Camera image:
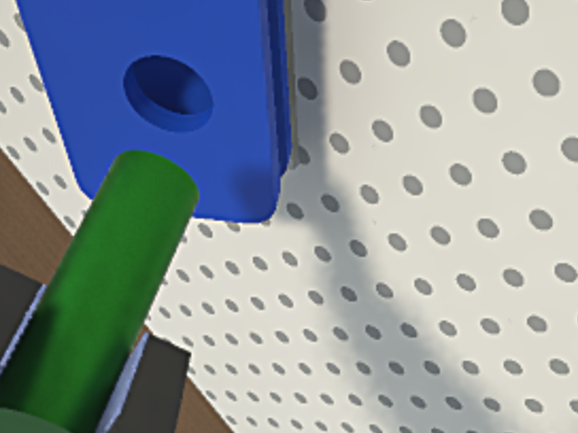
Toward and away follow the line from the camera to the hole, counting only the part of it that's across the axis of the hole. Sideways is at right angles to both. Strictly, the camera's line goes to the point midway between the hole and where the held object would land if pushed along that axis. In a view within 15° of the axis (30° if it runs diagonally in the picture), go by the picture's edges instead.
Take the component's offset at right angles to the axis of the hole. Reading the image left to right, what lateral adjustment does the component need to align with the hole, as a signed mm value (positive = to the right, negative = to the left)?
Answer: -5.1 mm
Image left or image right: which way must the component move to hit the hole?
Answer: Image left
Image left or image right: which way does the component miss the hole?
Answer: Image right
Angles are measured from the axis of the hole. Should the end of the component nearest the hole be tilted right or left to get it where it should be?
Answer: left
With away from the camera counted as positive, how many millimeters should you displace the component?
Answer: 6.2 mm
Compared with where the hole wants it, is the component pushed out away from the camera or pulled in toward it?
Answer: Pulled in
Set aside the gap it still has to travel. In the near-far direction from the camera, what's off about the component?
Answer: It's too near the camera.
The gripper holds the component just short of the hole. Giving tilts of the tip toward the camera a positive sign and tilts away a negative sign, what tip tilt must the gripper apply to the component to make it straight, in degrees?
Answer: -10°
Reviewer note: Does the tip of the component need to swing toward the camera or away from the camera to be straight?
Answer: The tip needs to swing 10° away from the camera.
